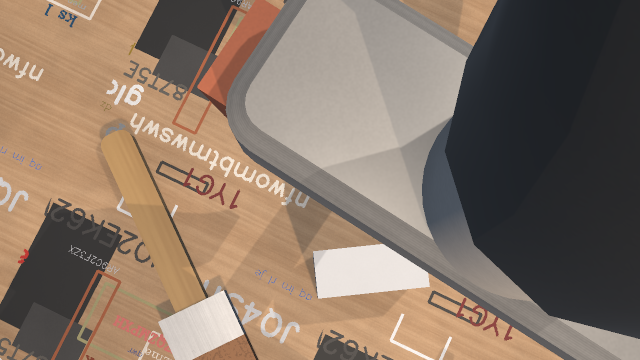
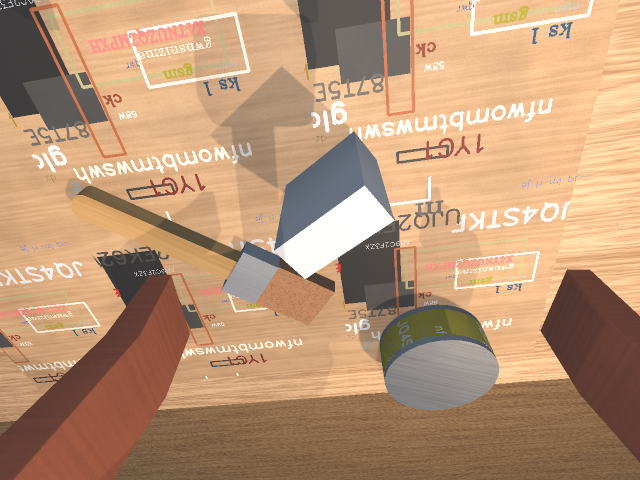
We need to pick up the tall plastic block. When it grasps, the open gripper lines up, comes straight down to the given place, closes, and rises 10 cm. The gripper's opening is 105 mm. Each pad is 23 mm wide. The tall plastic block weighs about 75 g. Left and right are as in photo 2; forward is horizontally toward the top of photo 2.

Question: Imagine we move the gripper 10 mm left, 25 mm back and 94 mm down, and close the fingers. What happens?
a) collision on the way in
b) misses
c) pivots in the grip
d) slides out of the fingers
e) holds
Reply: e

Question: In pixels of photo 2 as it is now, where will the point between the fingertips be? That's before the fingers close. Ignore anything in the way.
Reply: (326, 213)

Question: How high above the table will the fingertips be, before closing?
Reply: 42 mm
